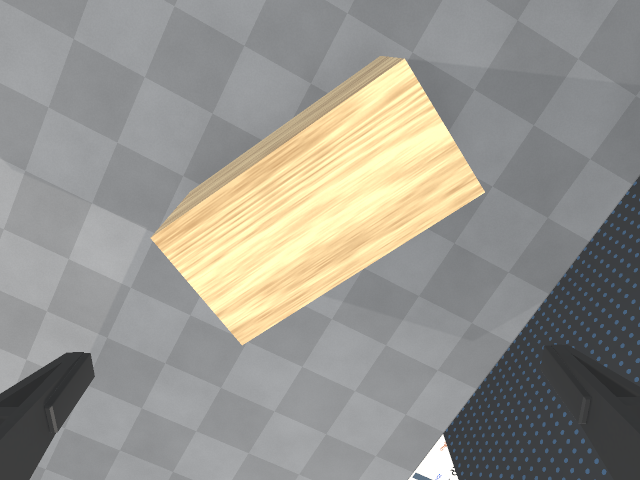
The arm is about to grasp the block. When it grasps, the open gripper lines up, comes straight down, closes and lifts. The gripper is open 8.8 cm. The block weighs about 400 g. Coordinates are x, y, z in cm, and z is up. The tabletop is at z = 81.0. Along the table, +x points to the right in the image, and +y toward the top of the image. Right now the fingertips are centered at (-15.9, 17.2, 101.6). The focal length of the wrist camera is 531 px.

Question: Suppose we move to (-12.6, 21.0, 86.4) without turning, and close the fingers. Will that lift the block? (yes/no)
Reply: no
